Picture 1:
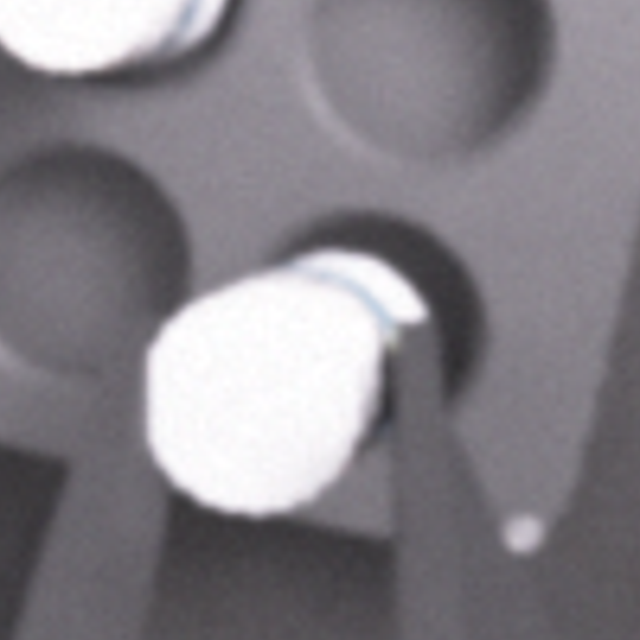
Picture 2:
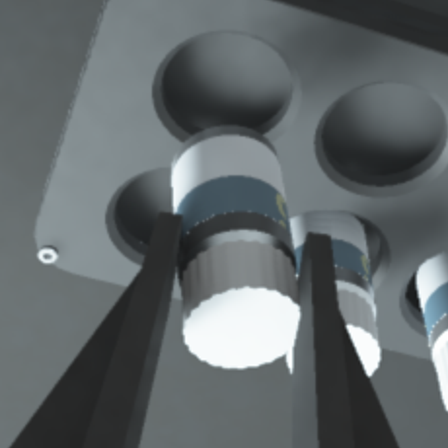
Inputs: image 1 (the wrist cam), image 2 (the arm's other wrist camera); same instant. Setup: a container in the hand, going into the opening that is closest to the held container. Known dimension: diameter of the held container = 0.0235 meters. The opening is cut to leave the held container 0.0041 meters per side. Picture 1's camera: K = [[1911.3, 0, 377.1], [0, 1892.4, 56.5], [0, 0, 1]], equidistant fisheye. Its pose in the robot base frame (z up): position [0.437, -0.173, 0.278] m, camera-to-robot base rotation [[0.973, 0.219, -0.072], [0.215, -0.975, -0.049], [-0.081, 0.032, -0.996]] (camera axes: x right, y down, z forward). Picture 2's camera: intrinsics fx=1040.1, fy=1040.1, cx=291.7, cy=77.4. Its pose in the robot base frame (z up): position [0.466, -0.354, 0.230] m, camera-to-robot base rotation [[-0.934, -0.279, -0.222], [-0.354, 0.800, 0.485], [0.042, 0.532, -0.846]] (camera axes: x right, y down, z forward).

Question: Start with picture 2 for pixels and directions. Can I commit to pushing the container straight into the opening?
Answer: Not yet. Swing the container's back end 5 degrees left and 4 degrees to the near side, pivoting on its leading end. Then guide it straight in.
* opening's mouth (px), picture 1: [358, 336]
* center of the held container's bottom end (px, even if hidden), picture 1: [340, 346]
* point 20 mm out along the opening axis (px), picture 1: [343, 364]
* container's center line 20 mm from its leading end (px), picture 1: [307, 367]
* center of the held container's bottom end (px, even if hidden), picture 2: [225, 161]
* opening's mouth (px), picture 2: [227, 95]
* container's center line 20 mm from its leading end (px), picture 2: [232, 224]
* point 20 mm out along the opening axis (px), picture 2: [226, 143]
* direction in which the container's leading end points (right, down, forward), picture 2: [-0.12, -0.59, 0.80]
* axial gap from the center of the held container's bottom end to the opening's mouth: 22.7 mm
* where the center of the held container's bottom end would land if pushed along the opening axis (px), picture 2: [226, 104]
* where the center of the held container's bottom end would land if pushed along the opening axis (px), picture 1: [357, 316]
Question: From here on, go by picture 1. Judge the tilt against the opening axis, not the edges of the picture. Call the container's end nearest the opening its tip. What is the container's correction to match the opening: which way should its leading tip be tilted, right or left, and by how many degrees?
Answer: Left, 5 degrees
